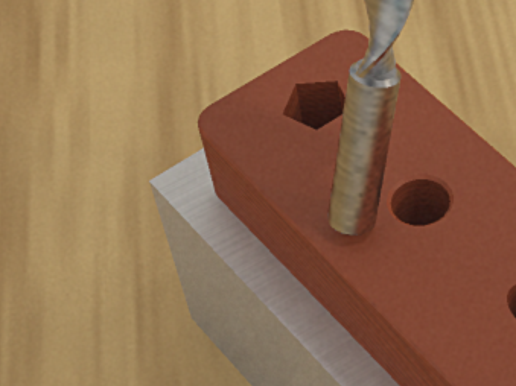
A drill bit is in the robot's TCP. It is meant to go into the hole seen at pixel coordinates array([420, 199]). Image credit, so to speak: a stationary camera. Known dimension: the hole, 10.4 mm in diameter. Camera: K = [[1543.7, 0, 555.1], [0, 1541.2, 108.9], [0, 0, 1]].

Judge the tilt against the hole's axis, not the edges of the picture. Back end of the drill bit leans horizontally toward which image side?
Right
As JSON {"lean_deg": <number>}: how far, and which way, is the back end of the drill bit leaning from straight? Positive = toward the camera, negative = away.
{"lean_deg": -13}
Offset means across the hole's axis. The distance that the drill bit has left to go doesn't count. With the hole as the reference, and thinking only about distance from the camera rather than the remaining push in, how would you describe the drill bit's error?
Closer to the camera than the target
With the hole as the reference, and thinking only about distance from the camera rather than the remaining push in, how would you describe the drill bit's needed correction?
Further from the camera
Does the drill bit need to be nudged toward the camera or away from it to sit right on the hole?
Away from it
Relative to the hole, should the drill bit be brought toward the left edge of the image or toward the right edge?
It should be brought toward the right edge.
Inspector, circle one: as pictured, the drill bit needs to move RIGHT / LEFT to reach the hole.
Right
